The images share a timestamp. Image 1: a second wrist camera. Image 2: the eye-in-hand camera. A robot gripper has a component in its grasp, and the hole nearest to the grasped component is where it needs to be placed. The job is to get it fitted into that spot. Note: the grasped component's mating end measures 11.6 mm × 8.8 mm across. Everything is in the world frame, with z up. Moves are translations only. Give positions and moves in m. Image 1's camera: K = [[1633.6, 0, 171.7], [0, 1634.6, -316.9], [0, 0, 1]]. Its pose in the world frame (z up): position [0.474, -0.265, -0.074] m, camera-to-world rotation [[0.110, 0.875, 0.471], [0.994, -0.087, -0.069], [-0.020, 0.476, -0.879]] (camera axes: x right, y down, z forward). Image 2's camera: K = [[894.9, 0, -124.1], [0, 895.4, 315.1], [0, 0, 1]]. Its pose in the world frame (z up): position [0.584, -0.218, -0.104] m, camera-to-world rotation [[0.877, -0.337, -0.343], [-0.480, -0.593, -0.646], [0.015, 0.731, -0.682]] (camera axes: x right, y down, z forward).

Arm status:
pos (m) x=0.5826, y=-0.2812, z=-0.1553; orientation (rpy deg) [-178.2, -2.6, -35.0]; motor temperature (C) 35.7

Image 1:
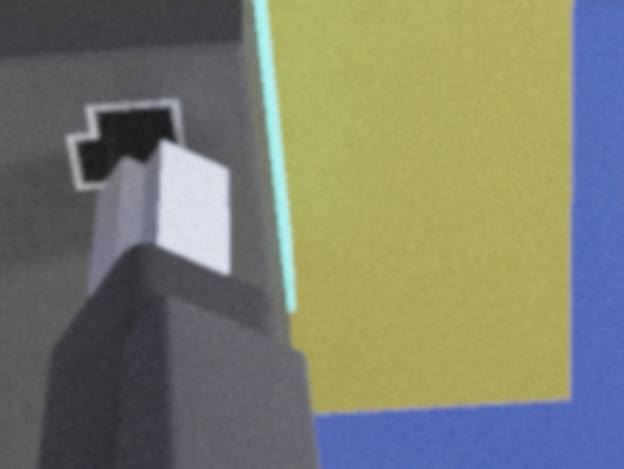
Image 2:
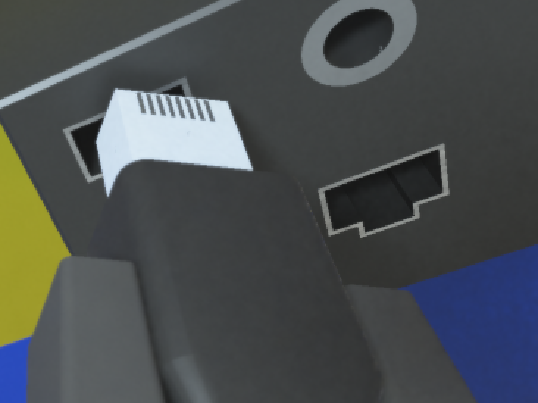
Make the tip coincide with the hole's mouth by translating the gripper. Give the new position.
x=0.5798, y=-0.2831, z=-0.1575

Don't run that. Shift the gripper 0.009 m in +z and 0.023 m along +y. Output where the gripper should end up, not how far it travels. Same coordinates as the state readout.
x=0.5826, y=-0.2582, z=-0.1463
